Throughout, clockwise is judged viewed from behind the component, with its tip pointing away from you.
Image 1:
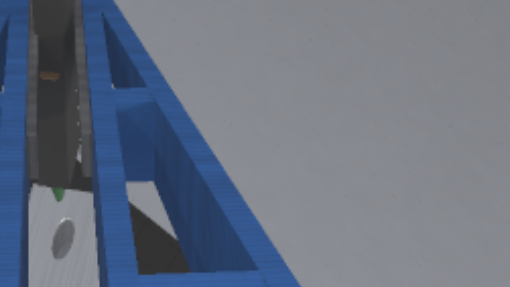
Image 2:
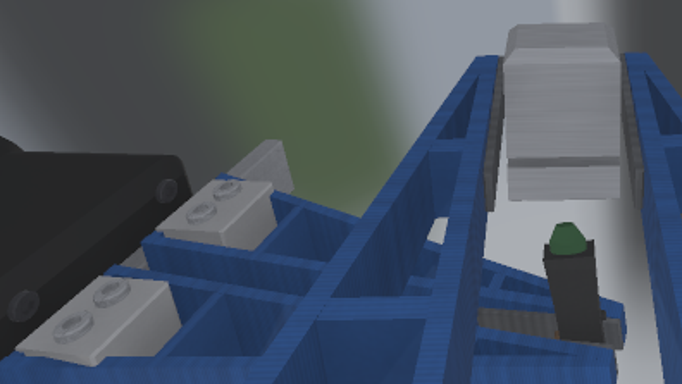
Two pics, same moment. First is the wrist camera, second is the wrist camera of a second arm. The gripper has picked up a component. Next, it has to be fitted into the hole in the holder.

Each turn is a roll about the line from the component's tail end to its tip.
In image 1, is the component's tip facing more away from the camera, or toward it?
away
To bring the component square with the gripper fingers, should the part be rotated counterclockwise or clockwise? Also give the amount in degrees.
counterclockwise, 12 deg
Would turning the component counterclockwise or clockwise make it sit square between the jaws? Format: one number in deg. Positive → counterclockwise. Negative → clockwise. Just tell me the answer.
+12
